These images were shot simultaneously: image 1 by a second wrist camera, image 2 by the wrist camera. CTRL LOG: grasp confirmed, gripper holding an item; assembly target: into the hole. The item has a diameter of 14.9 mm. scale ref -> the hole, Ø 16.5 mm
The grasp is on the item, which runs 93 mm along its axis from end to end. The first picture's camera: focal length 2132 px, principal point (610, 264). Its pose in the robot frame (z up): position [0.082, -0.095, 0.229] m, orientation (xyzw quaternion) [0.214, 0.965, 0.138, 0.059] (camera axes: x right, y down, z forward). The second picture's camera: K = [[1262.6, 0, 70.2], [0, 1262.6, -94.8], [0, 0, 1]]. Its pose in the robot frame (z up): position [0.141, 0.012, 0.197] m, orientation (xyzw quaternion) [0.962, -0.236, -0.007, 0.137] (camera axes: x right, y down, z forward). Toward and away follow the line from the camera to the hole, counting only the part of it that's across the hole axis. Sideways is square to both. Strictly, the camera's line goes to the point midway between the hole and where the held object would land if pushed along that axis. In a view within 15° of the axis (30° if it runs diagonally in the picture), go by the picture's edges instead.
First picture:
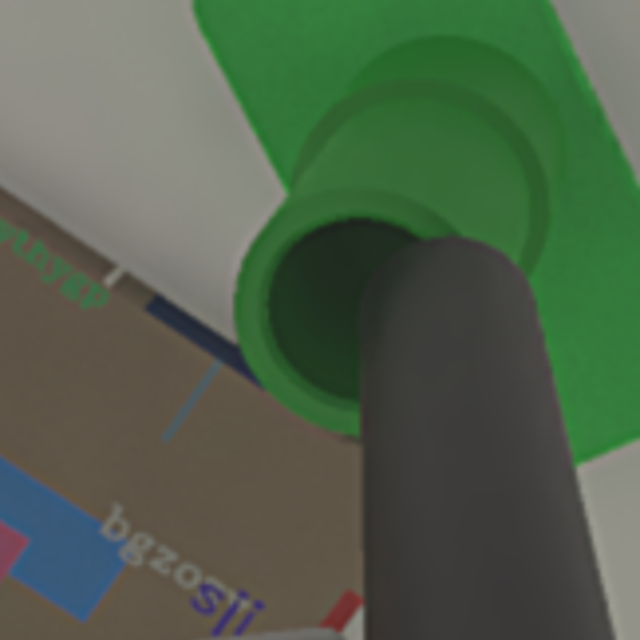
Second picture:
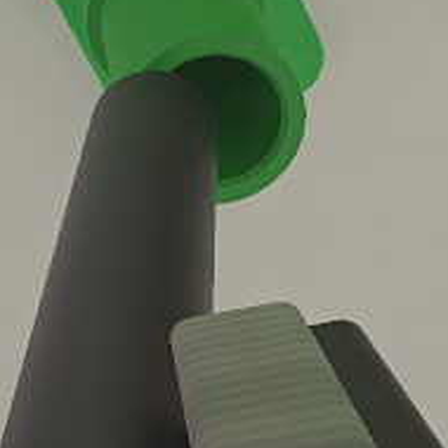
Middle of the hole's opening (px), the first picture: (362, 313)
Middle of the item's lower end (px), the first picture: (448, 320)
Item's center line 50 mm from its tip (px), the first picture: (486, 618)
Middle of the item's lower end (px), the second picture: (153, 130)
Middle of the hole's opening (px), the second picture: (214, 121)
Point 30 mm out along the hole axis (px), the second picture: (264, 256)
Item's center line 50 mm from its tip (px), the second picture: (116, 376)
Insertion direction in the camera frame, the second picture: [-0.05, -0.27, 0.96]
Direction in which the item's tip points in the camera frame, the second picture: [0.12, -0.22, 0.97]
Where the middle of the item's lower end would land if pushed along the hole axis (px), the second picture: (152, 125)
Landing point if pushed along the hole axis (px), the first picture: (450, 314)
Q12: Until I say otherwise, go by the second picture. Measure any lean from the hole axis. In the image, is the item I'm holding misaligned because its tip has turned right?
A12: Yes
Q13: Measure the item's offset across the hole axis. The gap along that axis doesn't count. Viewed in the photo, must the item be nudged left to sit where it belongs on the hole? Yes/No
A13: No
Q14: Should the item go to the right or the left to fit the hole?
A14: It should go to the right.
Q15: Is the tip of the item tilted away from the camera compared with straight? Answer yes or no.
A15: yes
